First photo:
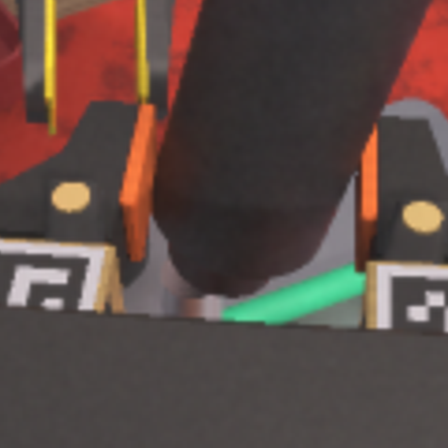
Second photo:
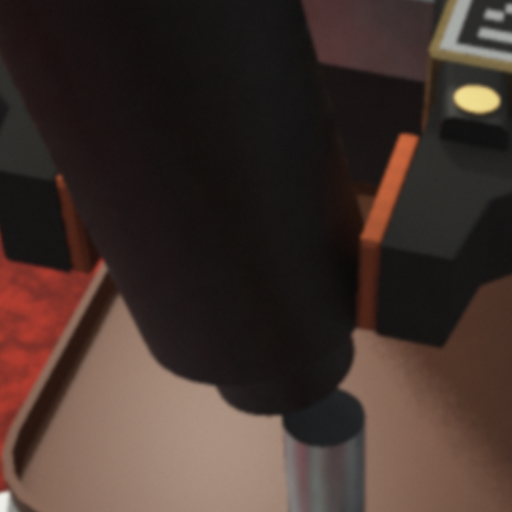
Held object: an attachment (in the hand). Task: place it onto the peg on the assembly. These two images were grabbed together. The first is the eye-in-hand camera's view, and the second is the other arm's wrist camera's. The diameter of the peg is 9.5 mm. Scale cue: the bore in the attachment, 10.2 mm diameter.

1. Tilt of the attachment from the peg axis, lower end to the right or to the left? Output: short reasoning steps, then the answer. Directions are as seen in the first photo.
Lower end at [221, 256]
30 mm back along its center line: [276, 103]
If it were straight, that would be at [226, 107]
The difference has a component of 50.4 px to the right
At about 7.99 px/mm, that's 50.4 / 7.99 = 6.3 mm
Its top leans asin(6.3 / 30) = 12° that way, so its lower end points to the left
So: left

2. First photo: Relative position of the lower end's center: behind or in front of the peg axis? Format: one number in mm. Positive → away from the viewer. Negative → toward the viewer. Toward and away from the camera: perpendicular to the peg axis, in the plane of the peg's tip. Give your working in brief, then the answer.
The first photo: lower end at [221, 256], peg at [191, 273]
The second photo: lower end at [285, 363], peg at [323, 416]
Let g be the gap along the axis, d the offset away from the first photo's camera, and s the offset to the right in the first photo
s ≈ 4.4 mm
In the first photo it looks 2.6 mm out along the axis: 0.6 g + 0.8 d - 0.02 s = 2.6
In the second photo it looks 6.0 mm out along the axis: 0.69 g - 0.71 d + 0.14 s = 6.0
Solving: g = 6.4 mm, d = -1.4 mm
So: -1.4

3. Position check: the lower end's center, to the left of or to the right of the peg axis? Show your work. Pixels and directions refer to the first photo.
Lower end at [221, 256], peg at [191, 273]
Gap along the axis ≈ 6.3 mm
Pushed straight on, it lands at [220, 281]
Its miss has a component of 29.0 px to the right
Scale that way ≈ 6.66 px/mm
Offset = 29.0 / 6.66 = 4.4 mm
So: right

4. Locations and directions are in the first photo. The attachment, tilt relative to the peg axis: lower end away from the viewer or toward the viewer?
toward
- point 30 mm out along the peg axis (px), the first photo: [191, 134]
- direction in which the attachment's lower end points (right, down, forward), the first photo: [-0.28, 0.68, 0.68]
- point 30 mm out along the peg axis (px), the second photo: [316, 200]
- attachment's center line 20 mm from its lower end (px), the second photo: [231, 224]
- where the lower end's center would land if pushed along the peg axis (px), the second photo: [288, 403]

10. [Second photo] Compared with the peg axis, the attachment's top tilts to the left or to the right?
left
